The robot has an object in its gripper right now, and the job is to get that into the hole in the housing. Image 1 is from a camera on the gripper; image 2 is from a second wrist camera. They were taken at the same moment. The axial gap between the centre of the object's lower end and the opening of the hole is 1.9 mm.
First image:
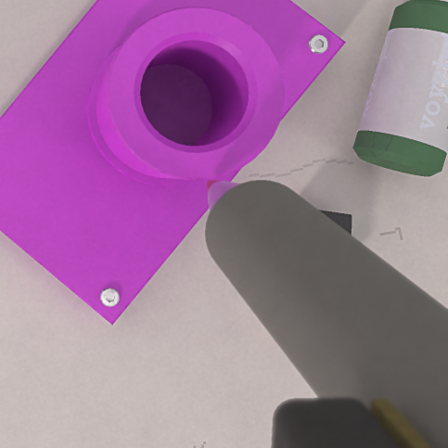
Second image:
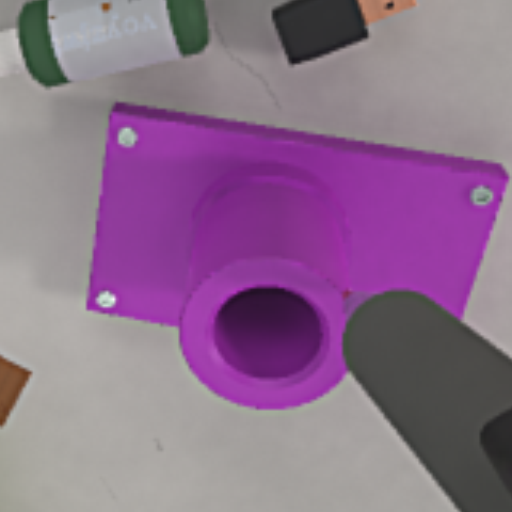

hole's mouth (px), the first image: [195, 92]
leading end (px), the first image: [211, 183]
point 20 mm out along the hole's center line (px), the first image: [213, 81]
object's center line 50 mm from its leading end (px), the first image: [306, 279]
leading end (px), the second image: [347, 294]
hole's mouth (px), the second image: [266, 337]
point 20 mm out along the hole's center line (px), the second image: [266, 392]
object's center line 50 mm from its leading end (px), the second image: [448, 392]
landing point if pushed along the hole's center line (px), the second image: [346, 290]
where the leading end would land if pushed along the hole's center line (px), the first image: [209, 183]

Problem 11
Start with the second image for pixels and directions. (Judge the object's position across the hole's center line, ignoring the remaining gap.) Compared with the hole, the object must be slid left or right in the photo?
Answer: Left

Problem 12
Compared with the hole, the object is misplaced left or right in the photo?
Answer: Right

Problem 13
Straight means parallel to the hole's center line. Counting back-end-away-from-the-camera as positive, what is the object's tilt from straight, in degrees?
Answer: -11.2 degrees

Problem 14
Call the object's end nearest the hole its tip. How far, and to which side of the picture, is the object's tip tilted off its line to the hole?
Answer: 12.0° to the left

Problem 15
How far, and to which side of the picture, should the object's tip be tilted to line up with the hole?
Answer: 12.0° to the right

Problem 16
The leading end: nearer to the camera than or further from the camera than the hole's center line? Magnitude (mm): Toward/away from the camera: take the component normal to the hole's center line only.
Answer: nearer, 10.2 mm

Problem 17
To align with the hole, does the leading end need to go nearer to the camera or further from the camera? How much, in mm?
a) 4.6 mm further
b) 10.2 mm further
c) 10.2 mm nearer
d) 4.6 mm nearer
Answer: b
